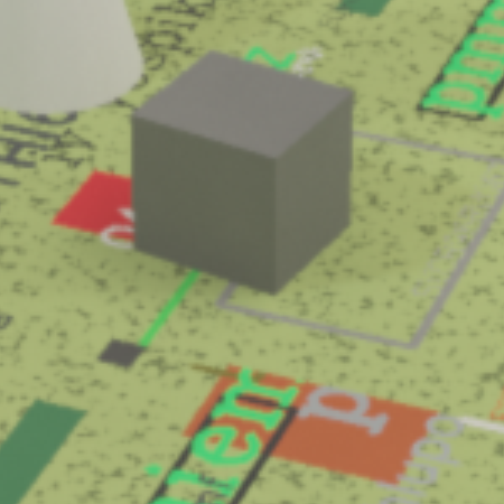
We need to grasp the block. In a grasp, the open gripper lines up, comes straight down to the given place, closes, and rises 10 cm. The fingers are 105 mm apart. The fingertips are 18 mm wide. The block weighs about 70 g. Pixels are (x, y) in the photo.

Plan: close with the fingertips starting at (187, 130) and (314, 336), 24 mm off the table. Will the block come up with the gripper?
No
